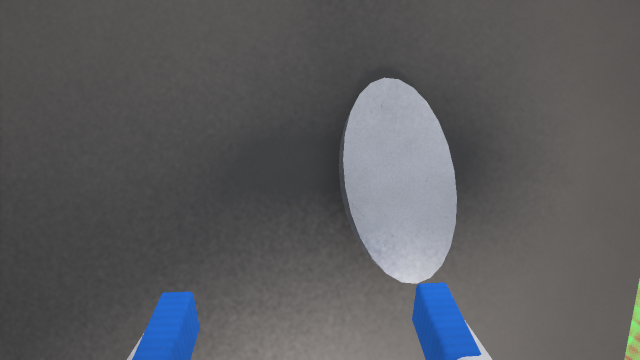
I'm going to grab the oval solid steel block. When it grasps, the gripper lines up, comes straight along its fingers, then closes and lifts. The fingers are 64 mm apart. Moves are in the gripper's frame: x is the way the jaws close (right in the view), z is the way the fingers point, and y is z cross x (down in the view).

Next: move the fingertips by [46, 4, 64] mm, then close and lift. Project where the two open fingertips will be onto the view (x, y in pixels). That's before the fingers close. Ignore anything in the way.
[336, 207] and [475, 204]

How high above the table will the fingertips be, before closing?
6 mm

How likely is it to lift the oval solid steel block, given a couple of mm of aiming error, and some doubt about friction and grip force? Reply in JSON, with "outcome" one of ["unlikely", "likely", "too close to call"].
{"outcome": "likely"}

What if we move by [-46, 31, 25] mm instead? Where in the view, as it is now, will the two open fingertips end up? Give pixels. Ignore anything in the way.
[101, 326] and [270, 320]

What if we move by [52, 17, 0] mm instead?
[369, 344] and [565, 336]
